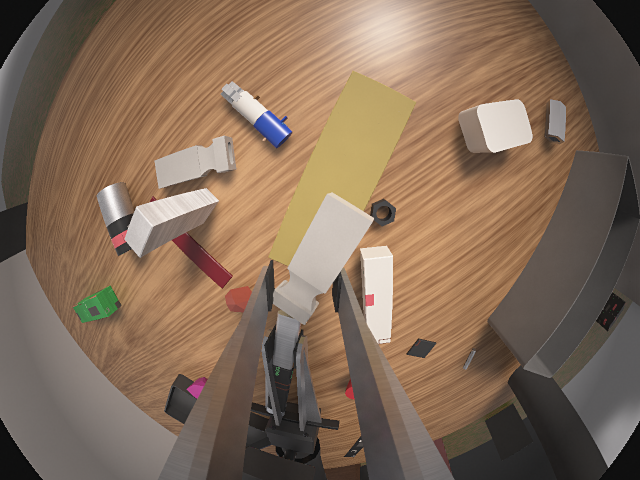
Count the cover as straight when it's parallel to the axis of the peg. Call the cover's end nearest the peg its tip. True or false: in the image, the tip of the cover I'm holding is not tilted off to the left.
False
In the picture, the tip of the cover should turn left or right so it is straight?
right
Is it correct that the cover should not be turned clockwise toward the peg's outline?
Yes
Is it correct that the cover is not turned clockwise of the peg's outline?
No
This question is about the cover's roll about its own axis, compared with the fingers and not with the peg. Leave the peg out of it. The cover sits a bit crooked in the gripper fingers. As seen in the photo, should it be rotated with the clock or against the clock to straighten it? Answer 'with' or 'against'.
against
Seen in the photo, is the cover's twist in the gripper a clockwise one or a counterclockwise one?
It's a clockwise twist.
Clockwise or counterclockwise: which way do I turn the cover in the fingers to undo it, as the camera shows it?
counterclockwise
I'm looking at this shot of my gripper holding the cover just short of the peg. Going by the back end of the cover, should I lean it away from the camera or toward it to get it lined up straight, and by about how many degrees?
Away from the camera, 4°
